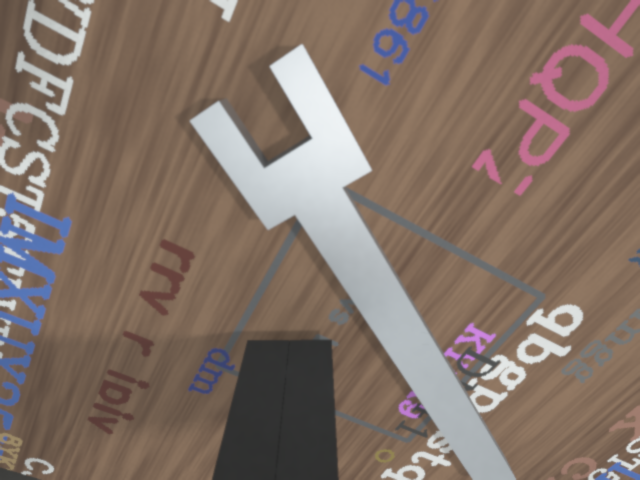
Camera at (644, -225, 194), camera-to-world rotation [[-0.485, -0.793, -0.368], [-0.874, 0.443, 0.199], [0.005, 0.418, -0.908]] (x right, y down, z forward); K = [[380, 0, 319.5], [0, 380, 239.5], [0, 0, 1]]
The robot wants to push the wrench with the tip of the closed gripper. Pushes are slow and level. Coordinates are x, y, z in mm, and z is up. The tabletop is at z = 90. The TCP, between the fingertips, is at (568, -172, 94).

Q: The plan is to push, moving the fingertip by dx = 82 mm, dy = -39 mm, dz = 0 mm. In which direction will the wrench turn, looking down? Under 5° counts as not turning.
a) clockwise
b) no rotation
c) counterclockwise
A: a

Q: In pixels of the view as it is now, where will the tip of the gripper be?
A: (255, 69)

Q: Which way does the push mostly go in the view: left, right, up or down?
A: up

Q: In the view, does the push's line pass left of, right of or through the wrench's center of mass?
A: Left of it

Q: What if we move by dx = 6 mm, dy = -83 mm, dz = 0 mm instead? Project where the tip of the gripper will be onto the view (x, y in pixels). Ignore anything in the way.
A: (526, 239)
